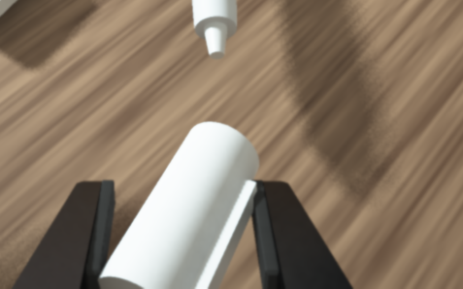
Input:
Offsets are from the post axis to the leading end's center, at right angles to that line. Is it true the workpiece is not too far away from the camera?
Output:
Yes
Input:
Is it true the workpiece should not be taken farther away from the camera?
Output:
No
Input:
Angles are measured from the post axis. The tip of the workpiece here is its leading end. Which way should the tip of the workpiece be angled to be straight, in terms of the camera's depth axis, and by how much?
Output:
Toward the camera, 19°
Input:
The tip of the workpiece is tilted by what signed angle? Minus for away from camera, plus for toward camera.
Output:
-19°
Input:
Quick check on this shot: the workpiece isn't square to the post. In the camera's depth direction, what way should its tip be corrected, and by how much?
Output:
Toward the camera, 19°
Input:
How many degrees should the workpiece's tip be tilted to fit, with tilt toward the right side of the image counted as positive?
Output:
-24°
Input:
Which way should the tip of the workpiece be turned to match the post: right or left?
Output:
Left
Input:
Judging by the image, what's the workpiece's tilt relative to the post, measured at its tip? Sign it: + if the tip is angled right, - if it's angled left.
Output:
24°
